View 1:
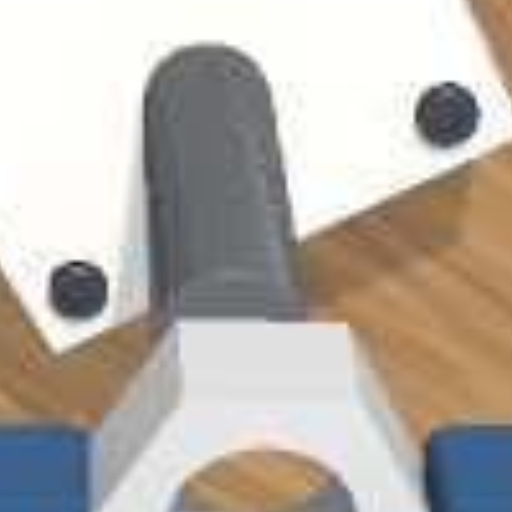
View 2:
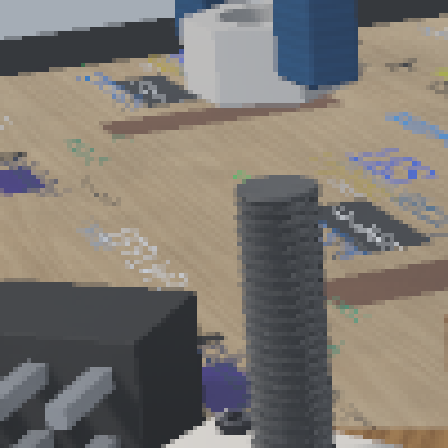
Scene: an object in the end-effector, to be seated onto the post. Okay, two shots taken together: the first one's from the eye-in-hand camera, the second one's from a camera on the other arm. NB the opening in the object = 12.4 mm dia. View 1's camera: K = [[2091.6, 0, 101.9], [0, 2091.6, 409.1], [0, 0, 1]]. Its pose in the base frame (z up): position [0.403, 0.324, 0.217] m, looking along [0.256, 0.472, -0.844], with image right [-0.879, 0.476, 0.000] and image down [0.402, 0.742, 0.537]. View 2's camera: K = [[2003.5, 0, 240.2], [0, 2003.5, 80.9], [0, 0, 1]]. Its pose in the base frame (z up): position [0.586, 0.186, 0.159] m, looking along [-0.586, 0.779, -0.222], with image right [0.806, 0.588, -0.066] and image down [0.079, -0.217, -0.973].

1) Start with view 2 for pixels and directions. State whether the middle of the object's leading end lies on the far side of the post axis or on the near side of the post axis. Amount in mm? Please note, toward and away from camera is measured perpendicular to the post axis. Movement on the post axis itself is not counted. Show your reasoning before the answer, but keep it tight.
View 2: leading end at [268, 88], post at [276, 185]
View 1: leading end at [252, 441], post at [231, 341]
Let g be the gap along the axis, d the offset away from view 2's camera, and s the offset to the right in view 2
s ≈ -0.3 mm
In view 2 it looks 13.0 mm out along the axis: 0.96 g + 0.27 d = 13.0
In view 1 it looks 0.7 mm across the axis (right is positive): 0.85 d - 0.53 s = 0.7
Solving: g = 13.4 mm, d = 0.6 mm
Answer: far side, 0.6 mm
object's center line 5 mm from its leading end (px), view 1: [256, 482]
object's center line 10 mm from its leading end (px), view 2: [263, 15]
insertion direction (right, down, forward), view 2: [0.07, 0.97, 0.22]
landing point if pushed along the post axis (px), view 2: [274, 184]
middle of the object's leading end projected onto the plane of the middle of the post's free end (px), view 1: [241, 341]
